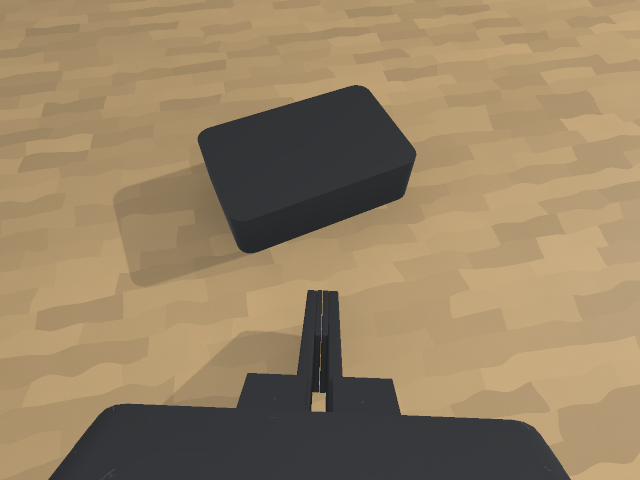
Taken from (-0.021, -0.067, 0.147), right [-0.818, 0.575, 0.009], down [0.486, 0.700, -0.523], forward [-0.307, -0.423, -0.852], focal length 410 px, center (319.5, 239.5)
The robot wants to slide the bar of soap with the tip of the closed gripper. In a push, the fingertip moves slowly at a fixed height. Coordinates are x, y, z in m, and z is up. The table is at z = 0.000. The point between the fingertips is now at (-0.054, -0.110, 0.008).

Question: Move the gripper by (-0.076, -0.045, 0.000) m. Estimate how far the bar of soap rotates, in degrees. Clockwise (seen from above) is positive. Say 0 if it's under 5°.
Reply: -25
